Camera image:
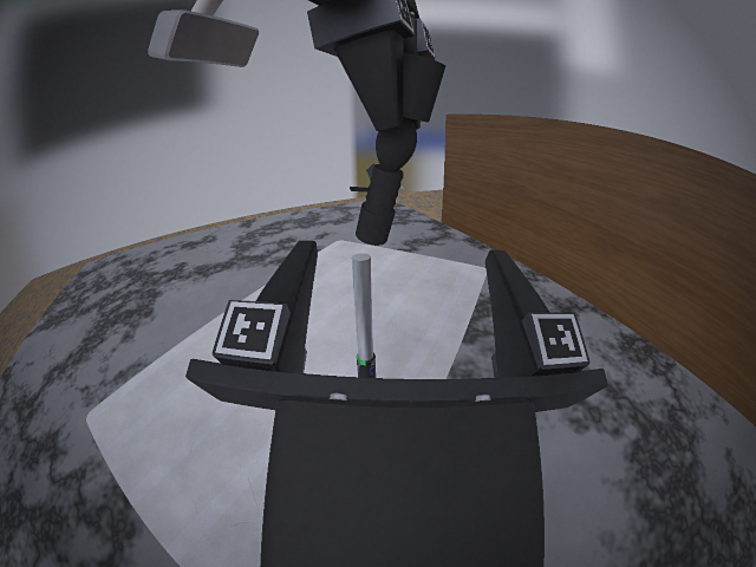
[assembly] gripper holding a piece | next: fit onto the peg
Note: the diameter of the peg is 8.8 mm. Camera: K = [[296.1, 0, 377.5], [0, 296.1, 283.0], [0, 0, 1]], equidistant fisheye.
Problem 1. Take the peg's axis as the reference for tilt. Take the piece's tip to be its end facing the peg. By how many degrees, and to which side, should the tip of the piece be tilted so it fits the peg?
14° to the right
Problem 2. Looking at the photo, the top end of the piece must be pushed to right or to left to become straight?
left
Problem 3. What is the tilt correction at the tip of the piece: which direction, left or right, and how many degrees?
Right, 14°
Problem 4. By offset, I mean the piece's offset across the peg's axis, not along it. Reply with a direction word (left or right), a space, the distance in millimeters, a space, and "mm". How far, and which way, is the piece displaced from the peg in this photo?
right 5.0 mm
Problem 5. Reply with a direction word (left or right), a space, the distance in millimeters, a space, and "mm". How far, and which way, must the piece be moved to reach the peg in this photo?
left 5.0 mm
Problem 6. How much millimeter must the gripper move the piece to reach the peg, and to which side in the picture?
5.0 mm to the left
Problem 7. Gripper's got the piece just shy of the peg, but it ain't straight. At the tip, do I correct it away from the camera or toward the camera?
Toward
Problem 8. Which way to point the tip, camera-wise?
Toward the camera.
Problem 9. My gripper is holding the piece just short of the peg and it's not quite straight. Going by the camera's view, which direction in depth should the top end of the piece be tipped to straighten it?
Away from the camera
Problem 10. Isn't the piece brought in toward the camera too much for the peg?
No
